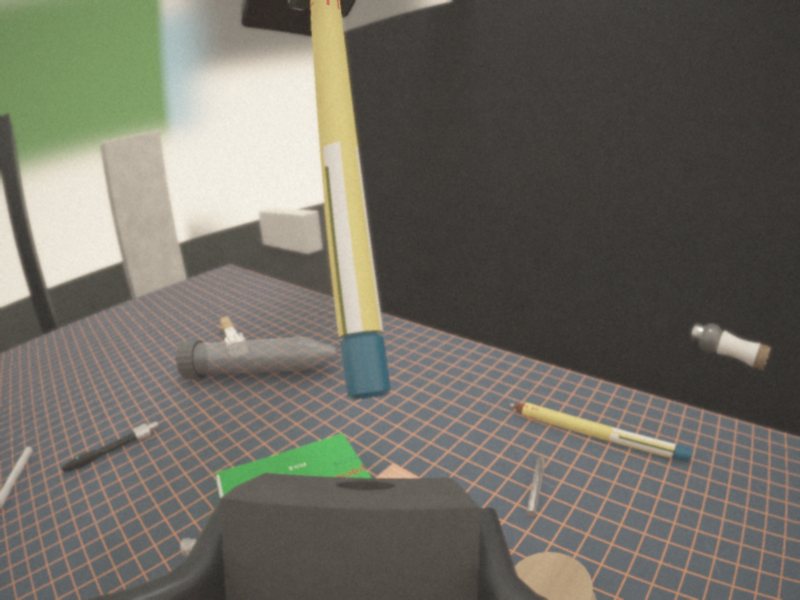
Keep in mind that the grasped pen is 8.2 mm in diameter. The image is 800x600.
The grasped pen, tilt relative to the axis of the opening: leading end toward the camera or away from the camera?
Away

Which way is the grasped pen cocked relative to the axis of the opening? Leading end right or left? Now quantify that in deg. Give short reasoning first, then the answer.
Leading end at (369, 397)
50 mm back along its center line: (339, 156)
If it were straight, that would be at (375, 158)
The difference has a component of 35.6 px left
At about 4.65 px/mm, that's 35.6 / 4.65 = 7.7 mm
Its tail end leans asin(7.7 / 50) = 9° that way, so its leading end points right
Answer: Right, 9°

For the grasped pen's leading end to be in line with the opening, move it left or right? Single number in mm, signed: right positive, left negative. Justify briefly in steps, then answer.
Leading end at (369, 397), opening at (366, 484)
Gap along the axis ≈ 15.2 mm
Pushed straight in, it lands at (369, 479)
Its miss has a component of 3.1 px right
Scale that way ≈ 5.71 px/mm
Offset = 3.1 / 5.71 = 0.5 mm
Answer: -0.5

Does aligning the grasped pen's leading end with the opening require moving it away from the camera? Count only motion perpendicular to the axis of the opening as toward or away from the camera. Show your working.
Leading end at (369, 397), opening at (366, 484)
Gap along the axis ≈ 15.2 mm
Pushed straight in, it lands at (369, 479)
Its miss has a component of 4.7 px away from the camera
Scale that way ≈ 0.96 px/mm
Offset = 4.7 / 0.96 = 4.9 mm
Answer: No

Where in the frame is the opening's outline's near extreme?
(366, 490)

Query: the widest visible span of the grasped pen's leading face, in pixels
34 px

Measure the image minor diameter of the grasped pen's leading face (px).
1 px

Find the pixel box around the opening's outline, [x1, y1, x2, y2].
[337, 479, 395, 490]

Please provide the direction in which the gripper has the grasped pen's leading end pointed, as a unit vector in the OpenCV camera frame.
[0.15, 0.97, -0.21]
